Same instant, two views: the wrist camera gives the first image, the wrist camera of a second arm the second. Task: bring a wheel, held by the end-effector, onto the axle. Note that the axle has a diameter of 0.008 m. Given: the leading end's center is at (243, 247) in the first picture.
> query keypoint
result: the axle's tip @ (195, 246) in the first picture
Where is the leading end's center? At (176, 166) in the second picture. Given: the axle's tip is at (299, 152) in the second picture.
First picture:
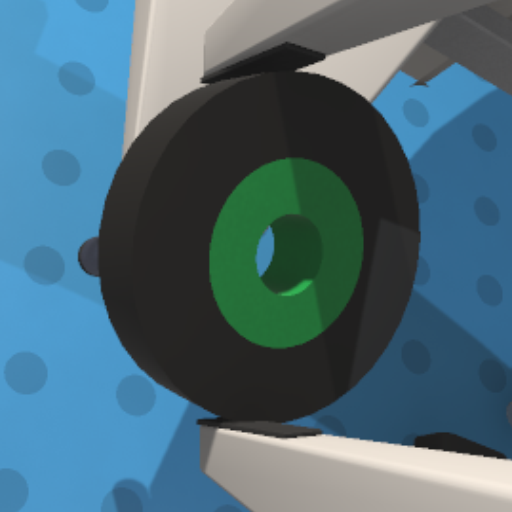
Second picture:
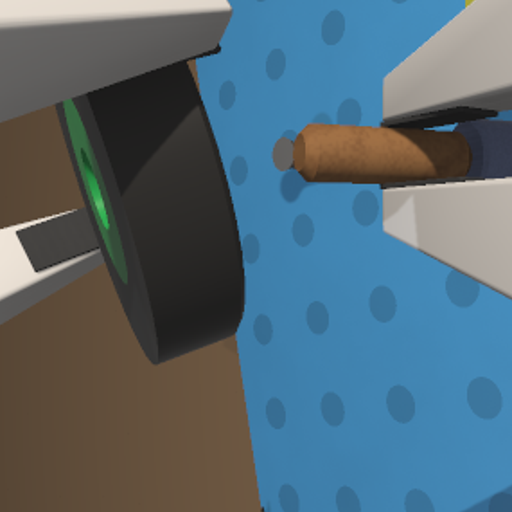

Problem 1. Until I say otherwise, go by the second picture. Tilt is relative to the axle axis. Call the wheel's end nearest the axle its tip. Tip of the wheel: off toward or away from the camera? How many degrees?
Away, 3°
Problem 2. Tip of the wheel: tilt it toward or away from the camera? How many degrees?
Toward, 3°
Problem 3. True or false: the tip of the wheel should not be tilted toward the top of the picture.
True
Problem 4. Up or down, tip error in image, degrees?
Up 17°
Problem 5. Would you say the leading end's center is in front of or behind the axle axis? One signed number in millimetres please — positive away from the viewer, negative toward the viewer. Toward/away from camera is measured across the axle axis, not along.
-0.8
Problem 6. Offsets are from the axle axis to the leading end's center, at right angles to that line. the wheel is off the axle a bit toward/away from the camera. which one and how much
toward, 0.8 mm
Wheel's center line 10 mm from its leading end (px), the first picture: (288, 254)
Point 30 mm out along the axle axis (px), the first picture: (259, 239)
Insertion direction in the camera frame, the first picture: [-0.18, -0.07, 0.98]
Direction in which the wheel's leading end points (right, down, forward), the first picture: [-0.45, -0.18, 0.88]
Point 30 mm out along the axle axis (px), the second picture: (64, 142)
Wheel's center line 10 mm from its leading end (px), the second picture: (98, 188)
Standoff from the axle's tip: 16.6 mm
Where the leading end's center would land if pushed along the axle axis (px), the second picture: (300, 170)
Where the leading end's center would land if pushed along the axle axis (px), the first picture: (210, 250)
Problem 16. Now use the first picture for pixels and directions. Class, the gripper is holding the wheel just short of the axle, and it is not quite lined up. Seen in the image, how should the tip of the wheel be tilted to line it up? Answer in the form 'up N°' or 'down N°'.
down 8°
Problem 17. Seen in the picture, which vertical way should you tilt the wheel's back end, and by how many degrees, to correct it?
Up, 8°
